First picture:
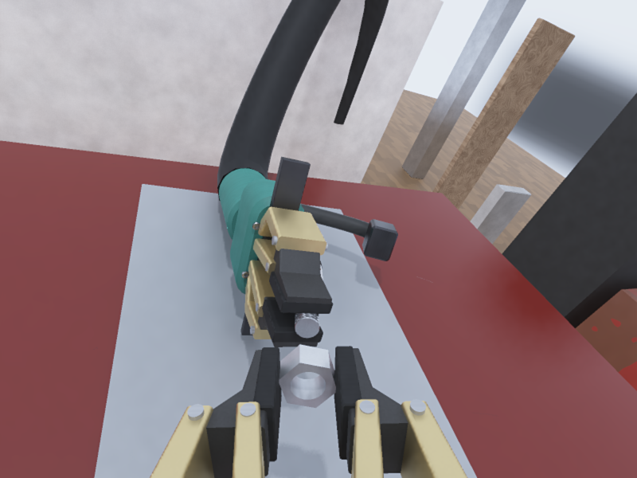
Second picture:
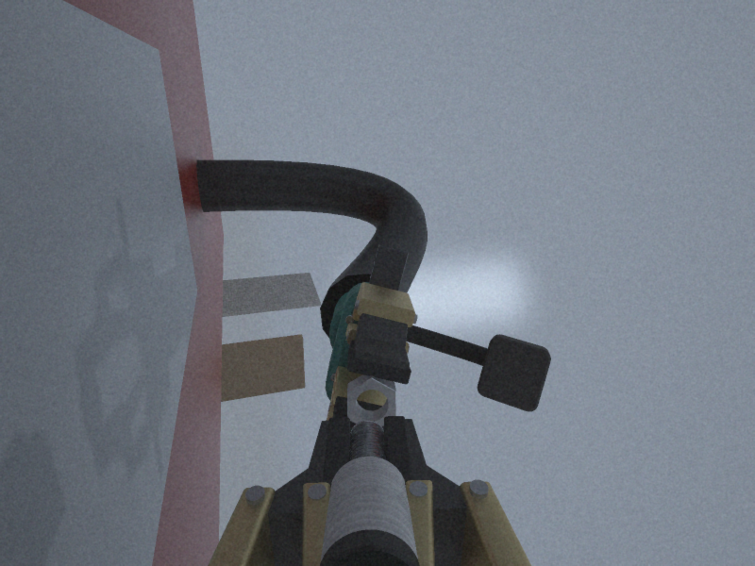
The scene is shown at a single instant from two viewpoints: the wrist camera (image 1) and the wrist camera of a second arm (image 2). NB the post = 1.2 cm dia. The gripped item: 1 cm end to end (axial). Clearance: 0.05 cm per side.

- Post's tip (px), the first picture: (307, 328)
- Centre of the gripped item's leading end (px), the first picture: (307, 366)
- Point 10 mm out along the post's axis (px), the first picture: (307, 342)
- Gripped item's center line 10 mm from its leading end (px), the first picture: (308, 385)
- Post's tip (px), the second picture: (367, 436)
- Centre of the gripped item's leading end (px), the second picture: (371, 405)
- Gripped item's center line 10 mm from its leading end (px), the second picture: (371, 396)
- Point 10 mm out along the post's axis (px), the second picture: (367, 423)
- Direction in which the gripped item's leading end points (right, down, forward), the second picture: [0.03, 0.11, -0.99]
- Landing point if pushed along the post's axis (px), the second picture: (373, 438)
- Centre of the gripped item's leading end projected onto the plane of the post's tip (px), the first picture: (306, 324)
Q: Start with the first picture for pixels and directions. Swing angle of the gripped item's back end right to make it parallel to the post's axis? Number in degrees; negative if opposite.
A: 0
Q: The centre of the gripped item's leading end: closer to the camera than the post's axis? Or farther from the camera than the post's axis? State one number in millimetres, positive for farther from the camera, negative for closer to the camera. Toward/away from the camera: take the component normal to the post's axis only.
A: -2
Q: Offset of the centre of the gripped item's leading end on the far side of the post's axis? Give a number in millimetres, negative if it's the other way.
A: -2
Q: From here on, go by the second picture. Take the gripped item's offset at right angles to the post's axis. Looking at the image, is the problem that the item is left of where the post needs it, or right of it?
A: It's right of it.
